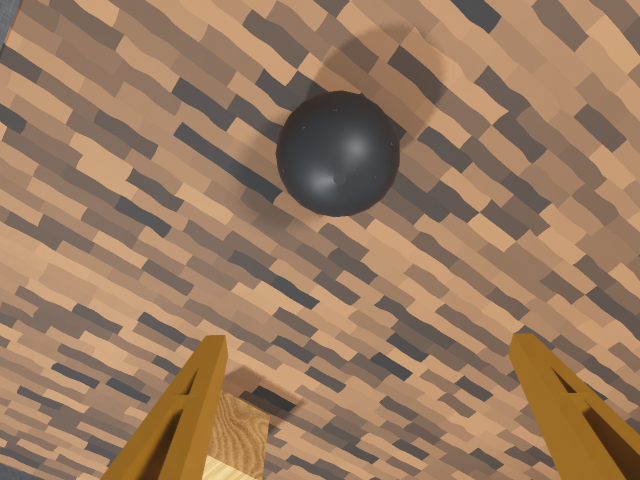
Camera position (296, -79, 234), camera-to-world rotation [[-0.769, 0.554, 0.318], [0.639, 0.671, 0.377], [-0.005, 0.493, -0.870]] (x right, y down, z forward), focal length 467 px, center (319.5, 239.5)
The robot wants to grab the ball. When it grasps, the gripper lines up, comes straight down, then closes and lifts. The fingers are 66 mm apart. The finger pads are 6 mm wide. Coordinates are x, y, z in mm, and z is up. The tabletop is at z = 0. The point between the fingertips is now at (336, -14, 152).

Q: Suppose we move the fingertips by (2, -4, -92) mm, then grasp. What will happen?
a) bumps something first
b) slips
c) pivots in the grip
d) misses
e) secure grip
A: d

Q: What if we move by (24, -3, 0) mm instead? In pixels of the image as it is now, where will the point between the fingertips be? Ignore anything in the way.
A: (284, 384)

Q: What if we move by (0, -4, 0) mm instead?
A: (358, 335)

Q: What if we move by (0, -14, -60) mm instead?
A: (327, 195)

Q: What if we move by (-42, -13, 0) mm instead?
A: (503, 199)

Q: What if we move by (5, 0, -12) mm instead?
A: (348, 323)

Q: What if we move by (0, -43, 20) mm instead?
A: (219, 276)

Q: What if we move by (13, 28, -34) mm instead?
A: (378, 341)

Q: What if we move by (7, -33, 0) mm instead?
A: (248, 267)
